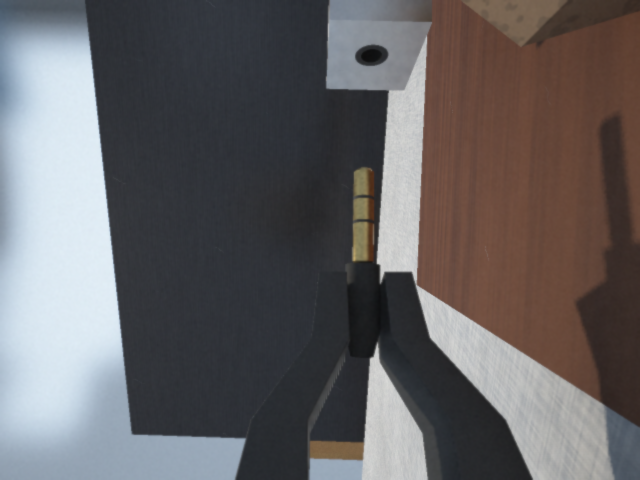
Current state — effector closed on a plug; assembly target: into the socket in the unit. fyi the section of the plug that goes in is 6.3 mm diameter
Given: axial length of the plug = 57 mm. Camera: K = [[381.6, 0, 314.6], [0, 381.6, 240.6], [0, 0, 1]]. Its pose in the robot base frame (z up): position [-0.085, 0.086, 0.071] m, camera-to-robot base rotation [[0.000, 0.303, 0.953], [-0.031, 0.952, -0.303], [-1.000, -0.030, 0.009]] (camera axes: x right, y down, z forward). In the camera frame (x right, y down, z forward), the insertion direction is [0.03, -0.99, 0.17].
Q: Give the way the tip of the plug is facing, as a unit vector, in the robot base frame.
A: [-0.14, -0.99, 0.00]

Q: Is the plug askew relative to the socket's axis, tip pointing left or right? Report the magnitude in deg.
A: 0 degrees

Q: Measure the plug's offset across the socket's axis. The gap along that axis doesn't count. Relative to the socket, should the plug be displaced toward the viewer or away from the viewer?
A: Toward the viewer

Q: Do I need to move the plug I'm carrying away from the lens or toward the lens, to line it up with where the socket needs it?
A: I need to move it toward the lens.

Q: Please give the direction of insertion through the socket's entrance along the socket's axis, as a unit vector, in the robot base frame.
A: [-0.14, -0.99, 0.00]

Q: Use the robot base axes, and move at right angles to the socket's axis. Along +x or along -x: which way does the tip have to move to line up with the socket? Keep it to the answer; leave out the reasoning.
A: -x

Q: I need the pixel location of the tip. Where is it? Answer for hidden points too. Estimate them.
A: (364, 170)

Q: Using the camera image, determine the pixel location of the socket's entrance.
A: (371, 55)

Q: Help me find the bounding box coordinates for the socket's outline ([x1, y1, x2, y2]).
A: [360, 48, 382, 62]

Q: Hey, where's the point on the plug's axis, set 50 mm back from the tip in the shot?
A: (362, 332)

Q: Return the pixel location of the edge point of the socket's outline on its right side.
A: (382, 55)

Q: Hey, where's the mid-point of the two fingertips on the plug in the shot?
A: (361, 289)

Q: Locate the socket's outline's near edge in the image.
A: (371, 48)

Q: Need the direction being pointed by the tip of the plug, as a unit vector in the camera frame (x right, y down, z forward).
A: [0.03, -0.99, 0.17]

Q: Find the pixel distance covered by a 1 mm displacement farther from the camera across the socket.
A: 2.0

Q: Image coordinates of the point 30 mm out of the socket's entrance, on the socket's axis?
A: (370, 142)

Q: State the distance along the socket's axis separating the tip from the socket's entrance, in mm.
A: 38.3 mm

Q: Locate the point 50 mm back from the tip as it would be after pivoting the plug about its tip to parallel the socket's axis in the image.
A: (362, 332)

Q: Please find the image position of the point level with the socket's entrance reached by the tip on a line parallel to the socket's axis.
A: (365, 59)
